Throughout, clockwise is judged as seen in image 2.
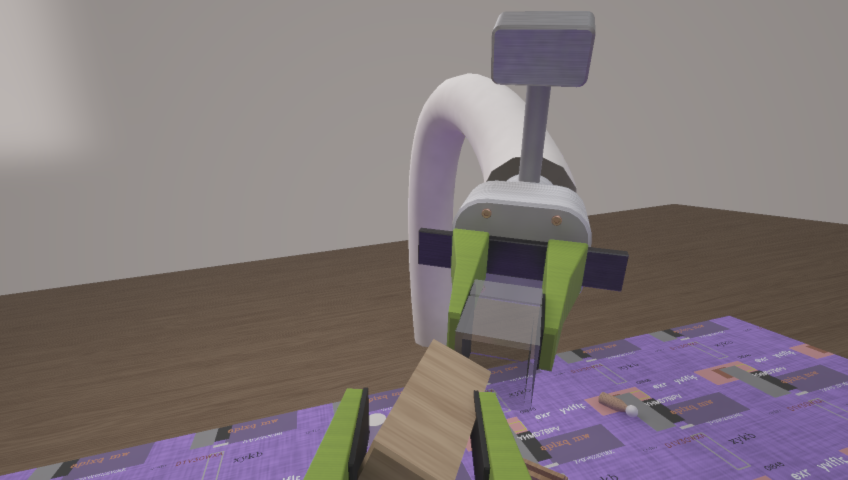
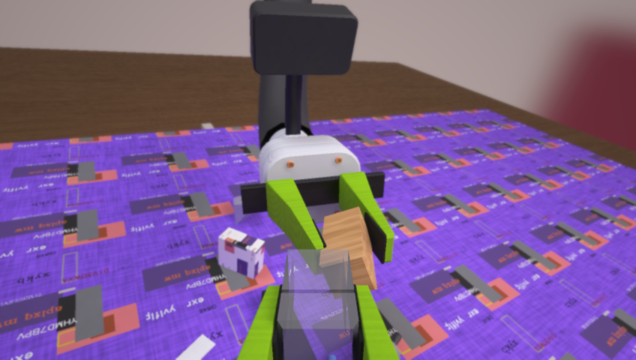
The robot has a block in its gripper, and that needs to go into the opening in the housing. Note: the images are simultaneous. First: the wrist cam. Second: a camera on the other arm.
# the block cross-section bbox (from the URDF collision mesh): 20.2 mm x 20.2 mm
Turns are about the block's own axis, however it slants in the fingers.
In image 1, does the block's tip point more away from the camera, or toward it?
away
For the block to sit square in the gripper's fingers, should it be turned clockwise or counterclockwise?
clockwise
